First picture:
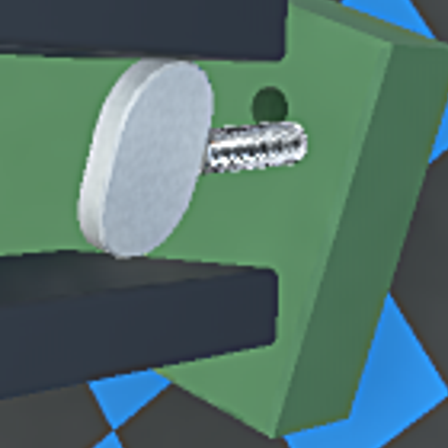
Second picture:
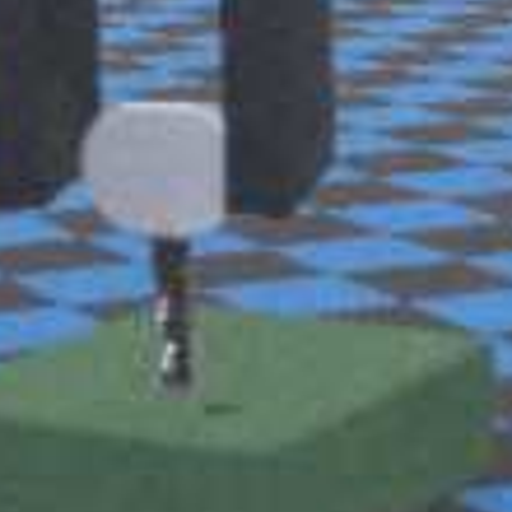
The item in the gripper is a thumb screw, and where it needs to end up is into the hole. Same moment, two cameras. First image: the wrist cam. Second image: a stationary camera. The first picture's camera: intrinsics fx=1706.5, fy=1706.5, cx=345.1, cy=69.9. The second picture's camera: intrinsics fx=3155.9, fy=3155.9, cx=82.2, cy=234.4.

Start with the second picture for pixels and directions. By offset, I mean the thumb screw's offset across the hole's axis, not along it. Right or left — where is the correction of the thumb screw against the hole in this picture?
Right

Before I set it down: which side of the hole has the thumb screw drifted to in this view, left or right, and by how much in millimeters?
Left, 4.1 millimeters

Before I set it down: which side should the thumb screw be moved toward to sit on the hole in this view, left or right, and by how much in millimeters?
Right, 4.1 millimeters

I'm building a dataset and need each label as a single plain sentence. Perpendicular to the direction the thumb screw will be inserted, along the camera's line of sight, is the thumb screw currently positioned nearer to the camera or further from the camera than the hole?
It is positioned nearer to the camera.

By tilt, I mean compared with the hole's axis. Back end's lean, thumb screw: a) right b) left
b
